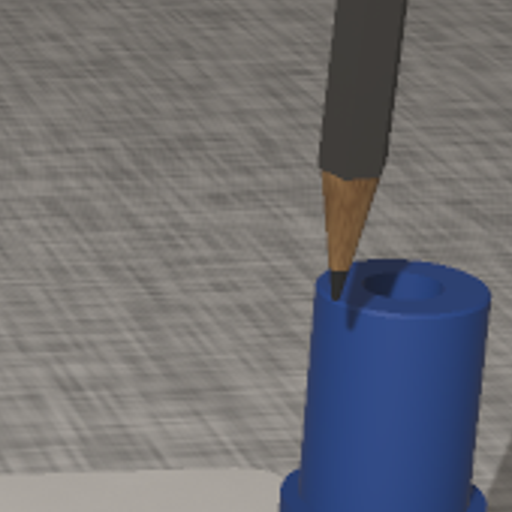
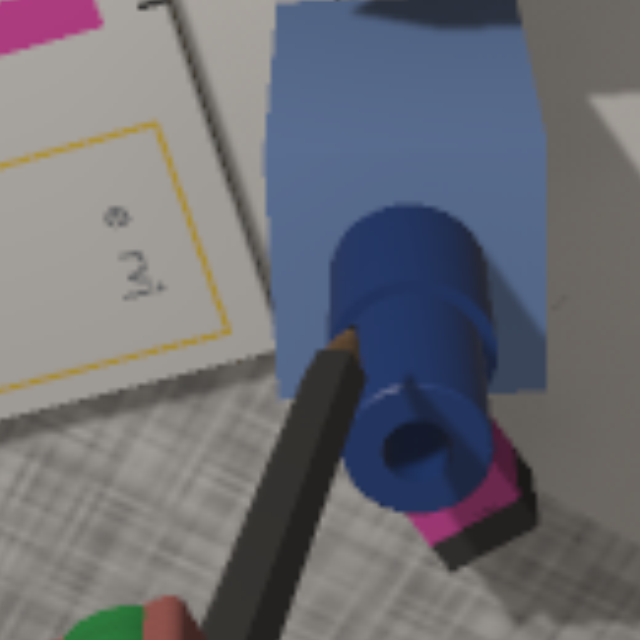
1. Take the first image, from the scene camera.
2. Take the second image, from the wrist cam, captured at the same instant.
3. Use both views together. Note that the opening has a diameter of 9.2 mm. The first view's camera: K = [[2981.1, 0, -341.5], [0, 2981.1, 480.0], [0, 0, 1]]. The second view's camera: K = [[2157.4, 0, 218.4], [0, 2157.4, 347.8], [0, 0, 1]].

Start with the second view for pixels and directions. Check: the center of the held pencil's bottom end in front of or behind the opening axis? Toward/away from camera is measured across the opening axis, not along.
In front
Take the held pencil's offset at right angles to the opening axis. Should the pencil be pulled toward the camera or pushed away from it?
pushed
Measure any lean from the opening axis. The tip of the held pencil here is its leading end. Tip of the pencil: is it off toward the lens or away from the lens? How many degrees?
Away from the lens, 7°
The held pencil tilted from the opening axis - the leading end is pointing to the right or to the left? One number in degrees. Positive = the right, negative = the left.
7
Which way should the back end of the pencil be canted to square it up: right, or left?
It should be canted right.
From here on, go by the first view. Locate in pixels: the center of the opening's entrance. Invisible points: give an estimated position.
(403, 286)
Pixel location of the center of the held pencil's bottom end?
(335, 299)
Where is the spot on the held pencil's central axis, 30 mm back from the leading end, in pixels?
(367, 42)
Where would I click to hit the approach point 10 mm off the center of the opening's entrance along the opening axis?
(411, 202)
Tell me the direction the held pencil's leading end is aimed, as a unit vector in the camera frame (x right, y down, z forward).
[0.02, 0.84, 0.55]
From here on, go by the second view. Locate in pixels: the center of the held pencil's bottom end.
(353, 326)
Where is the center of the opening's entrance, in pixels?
(417, 451)
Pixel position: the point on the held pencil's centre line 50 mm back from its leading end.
(288, 502)
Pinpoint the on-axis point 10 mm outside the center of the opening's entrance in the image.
(420, 492)
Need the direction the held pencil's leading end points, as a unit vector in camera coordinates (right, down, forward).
[0.19, -0.37, 0.91]
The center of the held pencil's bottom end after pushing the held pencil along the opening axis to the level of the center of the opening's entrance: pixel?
(353, 306)
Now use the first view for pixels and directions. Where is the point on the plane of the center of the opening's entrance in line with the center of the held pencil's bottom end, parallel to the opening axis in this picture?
(331, 346)
